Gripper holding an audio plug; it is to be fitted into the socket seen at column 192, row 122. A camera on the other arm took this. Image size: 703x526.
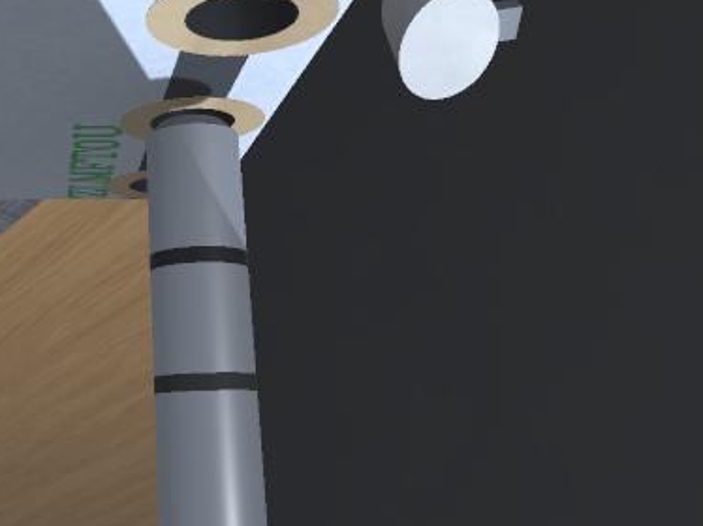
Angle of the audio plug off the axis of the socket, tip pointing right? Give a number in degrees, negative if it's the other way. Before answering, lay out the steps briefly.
Tip at (191, 125)
20 mm back along its center line: (208, 436)
If it were straight, that would be at (208, 436)
The difference has a component of 0.0 px right
At about 16.46 px/mm, that's 0.0 / 16.46 = 0.0 mm
Its tail end leans asin(0.0 / 20) = 0° that way
=> 0
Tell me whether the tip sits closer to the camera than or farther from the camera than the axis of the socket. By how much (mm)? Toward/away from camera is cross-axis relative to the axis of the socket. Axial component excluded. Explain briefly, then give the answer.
Tip at (191, 125), socket at (192, 122)
Gap along the axis ≈ 2.6 mm
Pushed straight in, it lands at (189, 90)
Its miss has a component of 31.8 px closer to the camera
Scale that way ≈ 4.57 px/mm
Offset = 31.8 / 4.57 = 7.0 mm
=> 7.0 mm closer
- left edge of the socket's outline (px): (149, 124)
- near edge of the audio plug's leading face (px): (190, 114)
